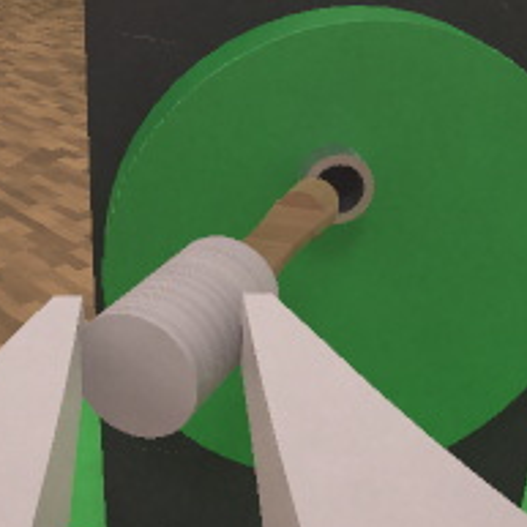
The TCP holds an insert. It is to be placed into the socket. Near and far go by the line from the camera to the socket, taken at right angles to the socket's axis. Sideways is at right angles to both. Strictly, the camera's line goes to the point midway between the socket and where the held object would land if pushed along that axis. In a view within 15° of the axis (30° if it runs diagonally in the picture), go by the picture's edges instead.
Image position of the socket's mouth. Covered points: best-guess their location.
(338, 189)
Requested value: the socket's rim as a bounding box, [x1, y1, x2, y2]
[314, 166, 362, 212]
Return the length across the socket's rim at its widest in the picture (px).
50 px
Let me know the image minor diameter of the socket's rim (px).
45 px
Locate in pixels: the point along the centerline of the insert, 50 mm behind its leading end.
(204, 310)
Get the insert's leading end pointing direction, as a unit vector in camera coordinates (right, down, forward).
[0.45, -0.16, 0.88]
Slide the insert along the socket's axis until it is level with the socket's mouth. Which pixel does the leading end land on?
(302, 174)
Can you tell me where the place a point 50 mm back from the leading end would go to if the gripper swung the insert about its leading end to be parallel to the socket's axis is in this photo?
(378, 334)
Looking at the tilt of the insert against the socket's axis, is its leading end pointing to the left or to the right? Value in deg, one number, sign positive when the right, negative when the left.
23
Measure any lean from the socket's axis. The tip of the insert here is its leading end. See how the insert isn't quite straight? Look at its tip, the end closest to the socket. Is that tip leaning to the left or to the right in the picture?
Right
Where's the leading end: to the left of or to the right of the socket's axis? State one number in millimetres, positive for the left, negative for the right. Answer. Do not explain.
5.0
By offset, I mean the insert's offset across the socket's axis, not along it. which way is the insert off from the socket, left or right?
left
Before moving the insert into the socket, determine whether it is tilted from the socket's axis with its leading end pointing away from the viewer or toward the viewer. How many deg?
away, 16 degrees
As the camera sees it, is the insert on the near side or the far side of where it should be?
the near side
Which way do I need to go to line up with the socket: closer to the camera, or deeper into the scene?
Deeper into the scene.
